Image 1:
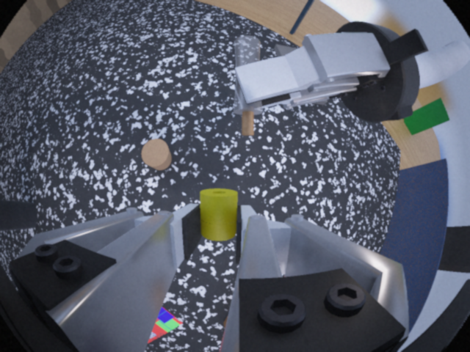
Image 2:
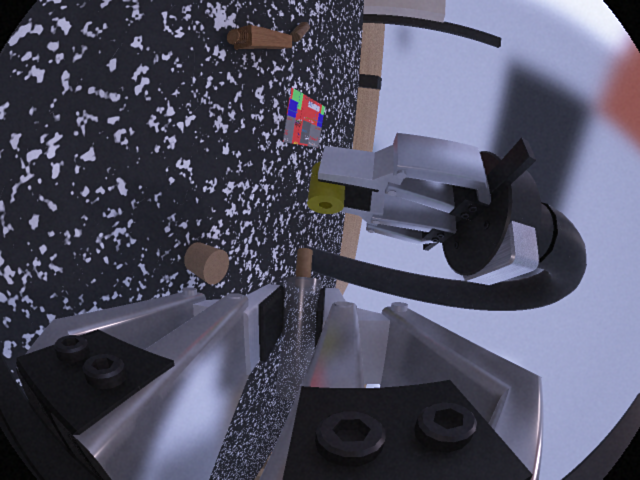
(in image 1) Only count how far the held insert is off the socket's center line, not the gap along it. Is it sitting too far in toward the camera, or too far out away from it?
Too far out away from it
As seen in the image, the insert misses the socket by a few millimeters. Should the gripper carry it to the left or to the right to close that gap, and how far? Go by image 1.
To the left, 15 mm
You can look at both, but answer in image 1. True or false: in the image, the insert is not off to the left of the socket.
True
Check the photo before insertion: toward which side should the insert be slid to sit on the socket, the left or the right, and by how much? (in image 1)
The left, 15 mm
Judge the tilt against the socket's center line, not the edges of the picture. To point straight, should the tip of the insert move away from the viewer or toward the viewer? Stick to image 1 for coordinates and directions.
toward
